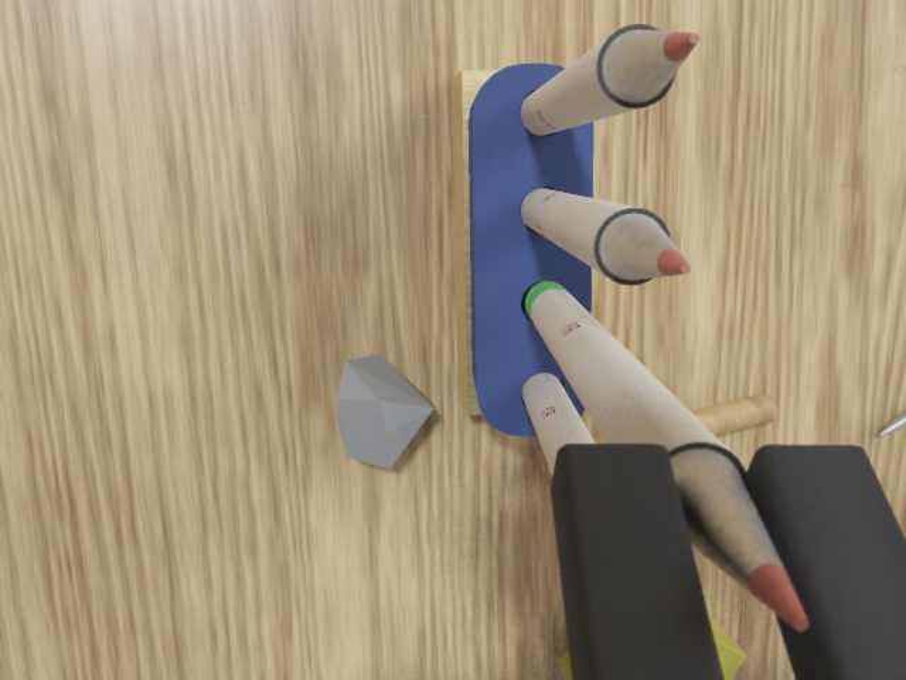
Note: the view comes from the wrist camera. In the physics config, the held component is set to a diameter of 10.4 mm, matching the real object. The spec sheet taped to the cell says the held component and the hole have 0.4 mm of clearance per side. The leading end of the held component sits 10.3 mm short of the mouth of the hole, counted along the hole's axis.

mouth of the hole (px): (543, 304)
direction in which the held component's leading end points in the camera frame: [-0.02, -0.20, 0.98]
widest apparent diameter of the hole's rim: 45 px
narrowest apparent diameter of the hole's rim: 43 px

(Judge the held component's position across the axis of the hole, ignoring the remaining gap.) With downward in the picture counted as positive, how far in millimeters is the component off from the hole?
-2.2 mm

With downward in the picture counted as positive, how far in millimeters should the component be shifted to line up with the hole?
+2.2 mm
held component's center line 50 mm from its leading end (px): (582, 347)
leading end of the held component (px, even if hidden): (546, 302)
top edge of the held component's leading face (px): (547, 284)
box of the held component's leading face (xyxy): [529, 284, 564, 319]
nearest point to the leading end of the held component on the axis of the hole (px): (549, 311)
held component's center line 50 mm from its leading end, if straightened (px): (584, 347)
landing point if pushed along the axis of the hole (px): (541, 295)
